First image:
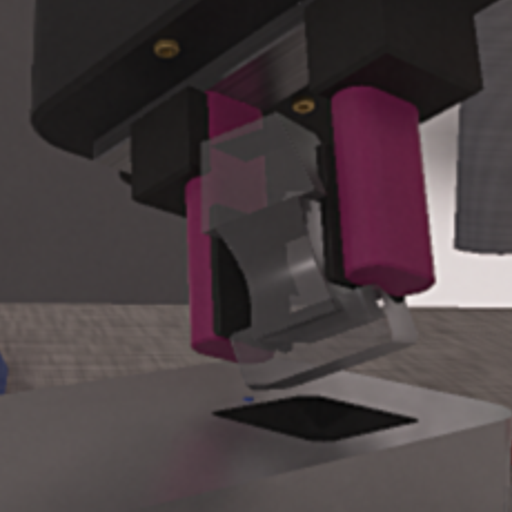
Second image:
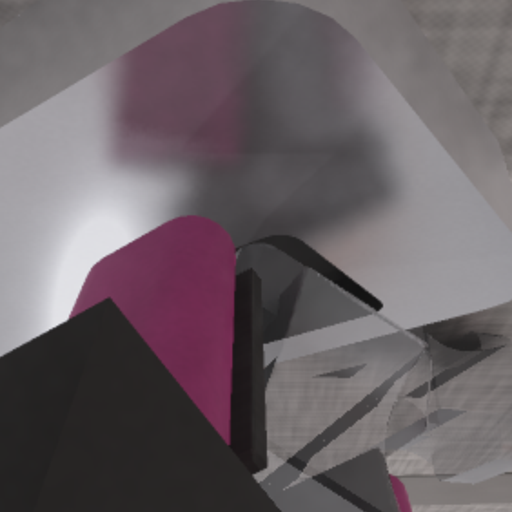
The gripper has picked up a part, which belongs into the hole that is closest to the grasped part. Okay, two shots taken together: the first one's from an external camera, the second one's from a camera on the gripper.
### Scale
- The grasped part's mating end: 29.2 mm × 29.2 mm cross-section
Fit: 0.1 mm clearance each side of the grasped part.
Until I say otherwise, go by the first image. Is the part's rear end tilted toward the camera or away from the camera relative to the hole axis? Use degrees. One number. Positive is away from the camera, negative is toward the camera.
16
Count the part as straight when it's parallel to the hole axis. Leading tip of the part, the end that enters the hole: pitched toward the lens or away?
Toward the lens
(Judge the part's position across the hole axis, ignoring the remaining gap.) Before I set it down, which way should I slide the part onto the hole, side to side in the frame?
Left
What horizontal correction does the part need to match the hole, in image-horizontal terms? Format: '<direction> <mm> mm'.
left 3.6 mm
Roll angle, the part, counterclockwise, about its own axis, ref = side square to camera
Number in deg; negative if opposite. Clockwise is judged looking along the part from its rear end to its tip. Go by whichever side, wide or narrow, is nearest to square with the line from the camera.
-14
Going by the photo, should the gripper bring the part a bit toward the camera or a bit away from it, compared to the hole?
A bit toward the camera, 4.4 mm.
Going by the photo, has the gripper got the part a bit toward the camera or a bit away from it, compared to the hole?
A bit away from the camera, 4.4 mm.
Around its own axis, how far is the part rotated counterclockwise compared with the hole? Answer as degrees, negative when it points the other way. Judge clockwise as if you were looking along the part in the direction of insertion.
28
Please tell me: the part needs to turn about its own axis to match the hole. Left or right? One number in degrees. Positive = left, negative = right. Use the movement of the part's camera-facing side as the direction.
28
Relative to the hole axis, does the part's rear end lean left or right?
Left
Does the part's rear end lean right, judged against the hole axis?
No
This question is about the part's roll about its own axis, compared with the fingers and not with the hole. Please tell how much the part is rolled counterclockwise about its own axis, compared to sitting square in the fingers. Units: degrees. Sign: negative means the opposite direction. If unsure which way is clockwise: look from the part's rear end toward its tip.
28
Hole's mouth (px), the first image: (315, 416)
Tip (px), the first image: (336, 366)
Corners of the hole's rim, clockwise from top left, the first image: (203, 413), (310, 393), (426, 420), (321, 444)
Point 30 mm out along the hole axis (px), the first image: (322, 256)
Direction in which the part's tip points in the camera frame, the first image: [0.31, 0.93, -0.19]
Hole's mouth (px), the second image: (260, 299)
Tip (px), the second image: (292, 346)
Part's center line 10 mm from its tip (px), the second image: (273, 404)
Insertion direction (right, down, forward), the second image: [0.00, -0.77, 0.63]
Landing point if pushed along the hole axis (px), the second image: (290, 289)
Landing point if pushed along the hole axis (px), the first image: (334, 412)
